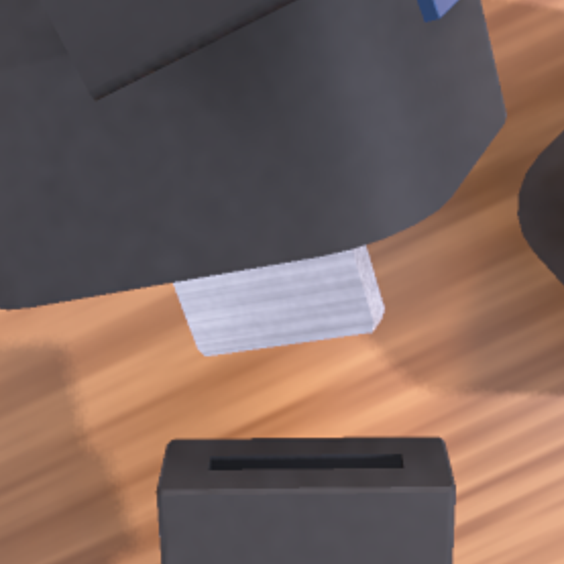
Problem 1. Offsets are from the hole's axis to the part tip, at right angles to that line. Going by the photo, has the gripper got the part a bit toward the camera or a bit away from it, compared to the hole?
A bit away from the camera, 2 mm.

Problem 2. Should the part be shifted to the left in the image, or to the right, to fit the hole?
It should be shifted to the right.

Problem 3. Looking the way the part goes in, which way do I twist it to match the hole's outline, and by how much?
Counterclockwise, 22°

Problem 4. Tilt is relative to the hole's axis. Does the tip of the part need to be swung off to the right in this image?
No.

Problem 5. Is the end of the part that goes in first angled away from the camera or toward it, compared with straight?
away

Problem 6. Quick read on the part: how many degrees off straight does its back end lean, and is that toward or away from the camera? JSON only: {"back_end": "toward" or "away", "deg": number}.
{"back_end": "toward", "deg": 2}
